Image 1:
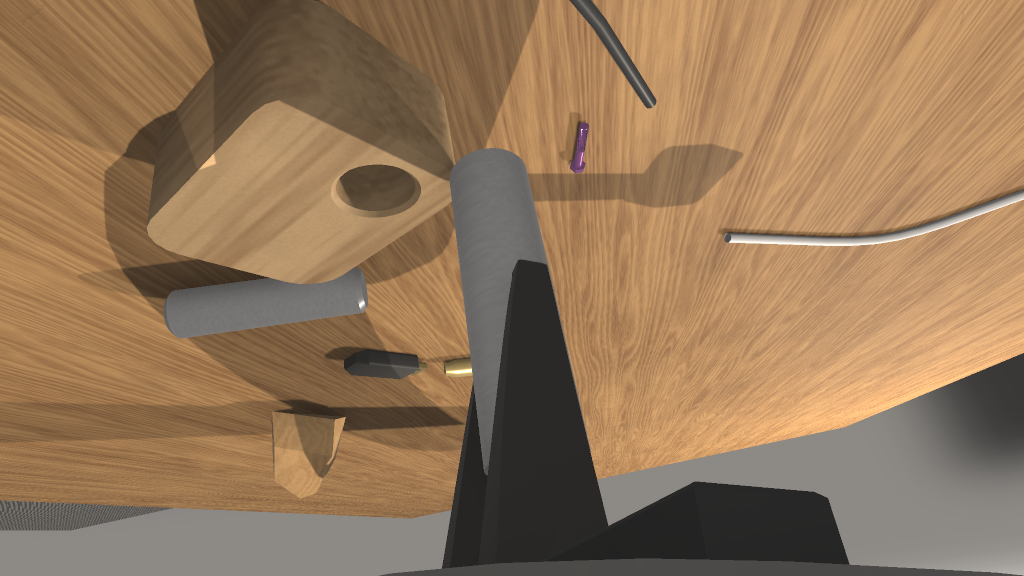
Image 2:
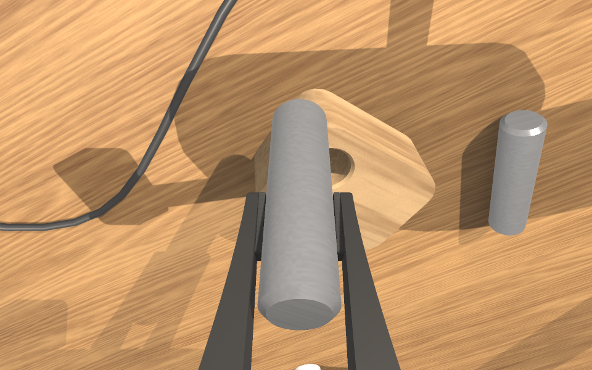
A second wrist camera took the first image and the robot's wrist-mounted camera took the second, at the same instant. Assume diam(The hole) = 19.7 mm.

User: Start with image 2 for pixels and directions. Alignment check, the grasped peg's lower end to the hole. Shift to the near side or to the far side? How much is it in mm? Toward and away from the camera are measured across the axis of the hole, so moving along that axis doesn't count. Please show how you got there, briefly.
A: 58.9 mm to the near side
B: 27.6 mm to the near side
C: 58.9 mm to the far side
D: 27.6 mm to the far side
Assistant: Image 2: tip at (299, 118), hole at (327, 170)
Image 1: tip at (487, 171), hole at (376, 192)
Let g be the gap along the axis, d the offset away from image 2's camera, and s the offset to the right in image 2
s ≈ -5.9 mm
In image 2 it looks -20.3 mm out along the axis: 0.66 g + 0.75 d + 0.02 s = -20.3
In image 1 it looks 27.2 mm across the axis (right is positive): -1.0 d + 0.07 s = 27.2
Solving: g = 0.8 mm, d = -27.6 mm
Final answer: D

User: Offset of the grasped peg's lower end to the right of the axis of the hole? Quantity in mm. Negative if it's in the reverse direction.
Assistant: -5.9

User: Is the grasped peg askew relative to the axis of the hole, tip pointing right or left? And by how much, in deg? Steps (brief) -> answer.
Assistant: Tip at (299, 118)
50 mm back along its center line: (299, 230)
If it were straight, that would be at (320, 220)
The difference has a component of 23.3 px left
At about 3.75 px/mm, that's 23.3 / 3.75 = 6.2 mm
Its back end leans asin(6.2 / 50) = 7° that way, so its tip points right
Final answer: Right, 7 degrees
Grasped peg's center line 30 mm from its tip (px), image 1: (504, 269)
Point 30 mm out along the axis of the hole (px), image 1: (386, 299)
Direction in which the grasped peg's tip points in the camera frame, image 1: [-0.15, -0.83, 0.54]
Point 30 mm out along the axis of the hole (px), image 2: (342, 224)
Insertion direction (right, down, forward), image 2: [-0.11, -0.66, 0.75]
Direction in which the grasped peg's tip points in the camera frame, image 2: [0.00, -0.71, 0.70]
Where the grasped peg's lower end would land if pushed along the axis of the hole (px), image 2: (299, 117)
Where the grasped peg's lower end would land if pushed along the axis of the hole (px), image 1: (486, 168)

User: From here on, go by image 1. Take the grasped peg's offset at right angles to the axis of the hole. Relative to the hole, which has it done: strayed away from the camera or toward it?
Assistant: toward

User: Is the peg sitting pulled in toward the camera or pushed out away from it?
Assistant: Pulled in toward the camera, 4.6 mm.

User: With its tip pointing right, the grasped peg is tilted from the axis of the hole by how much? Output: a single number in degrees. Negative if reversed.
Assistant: 2

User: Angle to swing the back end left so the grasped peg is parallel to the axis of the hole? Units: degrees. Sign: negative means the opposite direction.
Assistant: -2
